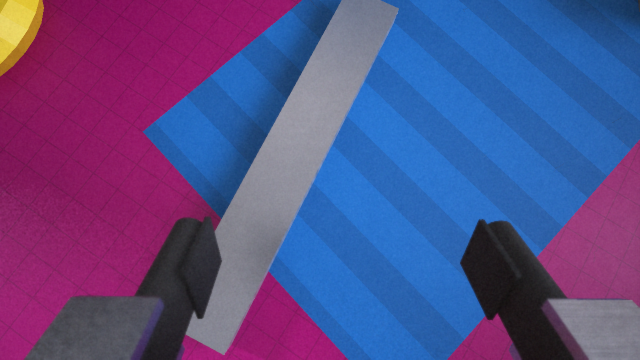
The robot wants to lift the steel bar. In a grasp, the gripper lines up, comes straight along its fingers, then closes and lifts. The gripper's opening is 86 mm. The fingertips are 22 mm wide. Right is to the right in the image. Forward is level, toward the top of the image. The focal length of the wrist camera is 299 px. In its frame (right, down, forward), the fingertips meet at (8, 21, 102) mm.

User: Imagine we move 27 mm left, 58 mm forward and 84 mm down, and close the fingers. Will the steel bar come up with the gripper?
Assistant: No

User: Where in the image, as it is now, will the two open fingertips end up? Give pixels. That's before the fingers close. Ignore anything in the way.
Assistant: (221, 145) and (354, 147)
